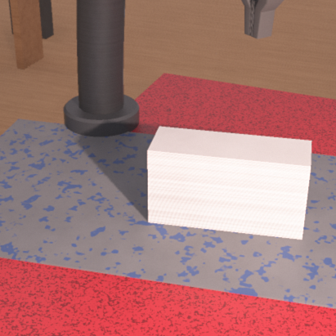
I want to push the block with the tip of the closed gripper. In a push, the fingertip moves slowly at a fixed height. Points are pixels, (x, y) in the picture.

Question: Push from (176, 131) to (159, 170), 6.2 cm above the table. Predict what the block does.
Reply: It slides, and turns counterclockwise by about 40° (seen from above).
